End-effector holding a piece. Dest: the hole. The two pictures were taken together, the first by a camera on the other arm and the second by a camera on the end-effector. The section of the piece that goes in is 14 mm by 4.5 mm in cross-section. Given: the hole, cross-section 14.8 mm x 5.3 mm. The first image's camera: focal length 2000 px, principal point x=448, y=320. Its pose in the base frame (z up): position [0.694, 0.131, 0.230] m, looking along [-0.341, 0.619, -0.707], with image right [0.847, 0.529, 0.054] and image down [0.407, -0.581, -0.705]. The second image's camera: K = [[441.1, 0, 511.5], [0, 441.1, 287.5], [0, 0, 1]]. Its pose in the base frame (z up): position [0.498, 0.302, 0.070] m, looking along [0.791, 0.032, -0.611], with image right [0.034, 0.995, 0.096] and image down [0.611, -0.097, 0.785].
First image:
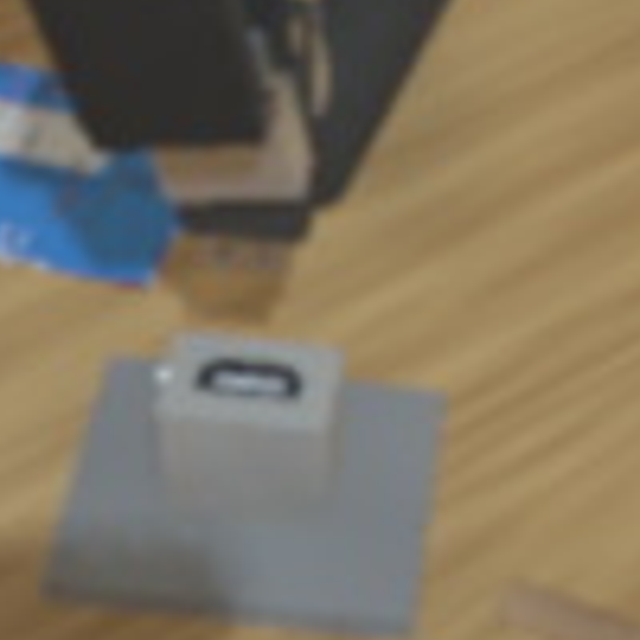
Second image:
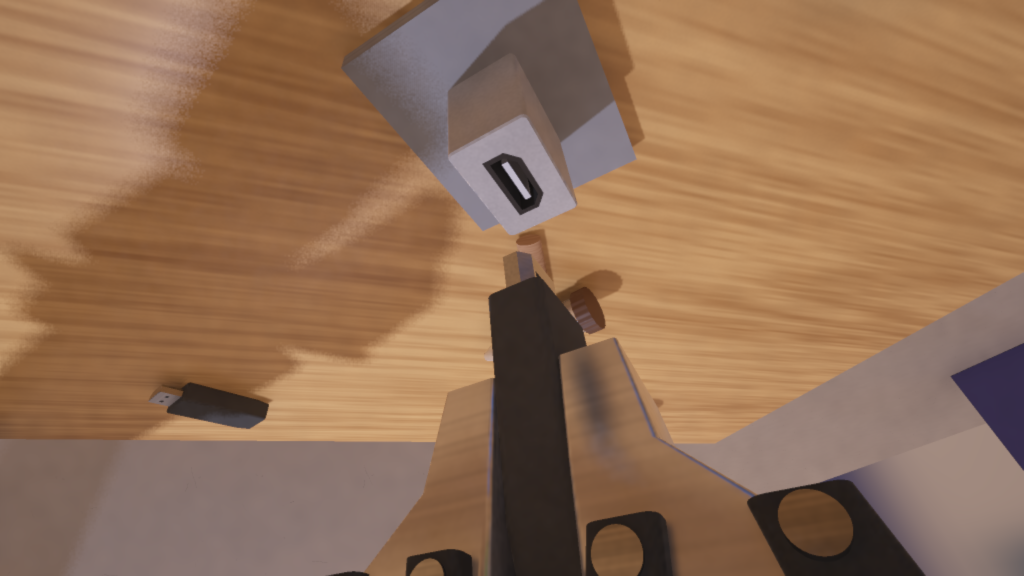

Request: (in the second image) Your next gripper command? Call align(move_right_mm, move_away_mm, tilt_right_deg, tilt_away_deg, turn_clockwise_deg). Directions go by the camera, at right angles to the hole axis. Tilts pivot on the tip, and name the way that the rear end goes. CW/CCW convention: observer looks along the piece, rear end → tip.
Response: align(0.0, 0.0, 0, 0, 0)
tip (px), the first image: x=247, y=263
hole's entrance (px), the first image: x=250, y=378
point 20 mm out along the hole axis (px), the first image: x=248, y=289
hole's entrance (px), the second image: x=517, y=183
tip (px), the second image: x=531, y=272
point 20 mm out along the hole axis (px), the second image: x=528, y=250
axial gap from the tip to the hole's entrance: 25.5 mm
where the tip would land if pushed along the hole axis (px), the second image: x=517, y=183
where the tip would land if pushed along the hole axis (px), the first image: x=250, y=378
